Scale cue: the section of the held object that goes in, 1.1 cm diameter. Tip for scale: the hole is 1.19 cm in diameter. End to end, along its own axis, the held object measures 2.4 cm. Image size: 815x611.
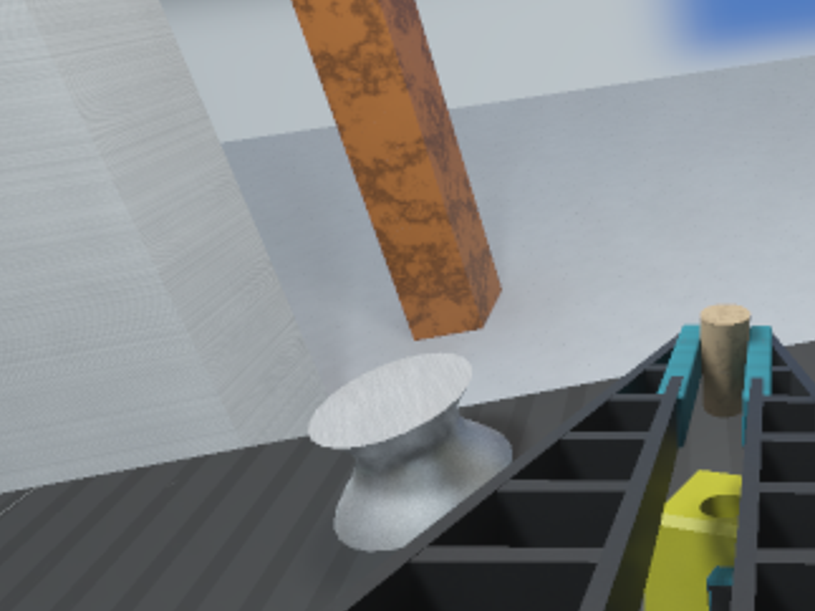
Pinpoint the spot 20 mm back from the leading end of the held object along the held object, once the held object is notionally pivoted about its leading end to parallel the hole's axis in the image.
[725, 322]

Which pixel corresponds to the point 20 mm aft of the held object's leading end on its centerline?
[725, 328]

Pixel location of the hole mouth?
[724, 505]

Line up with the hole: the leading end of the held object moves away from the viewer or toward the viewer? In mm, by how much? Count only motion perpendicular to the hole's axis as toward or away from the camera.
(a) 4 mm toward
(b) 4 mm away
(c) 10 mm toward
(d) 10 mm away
a

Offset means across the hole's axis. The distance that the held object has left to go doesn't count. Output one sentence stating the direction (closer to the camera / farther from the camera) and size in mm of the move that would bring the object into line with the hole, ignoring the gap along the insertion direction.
Move it 4 mm closer to the camera.

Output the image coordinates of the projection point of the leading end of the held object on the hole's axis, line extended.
[725, 411]

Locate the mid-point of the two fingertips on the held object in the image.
[727, 345]

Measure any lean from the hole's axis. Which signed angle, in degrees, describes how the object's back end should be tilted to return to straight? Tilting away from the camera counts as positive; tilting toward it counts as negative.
+13°

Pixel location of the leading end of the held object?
[725, 405]

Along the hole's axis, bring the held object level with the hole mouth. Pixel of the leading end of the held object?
[724, 498]

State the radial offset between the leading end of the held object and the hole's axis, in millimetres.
4 mm
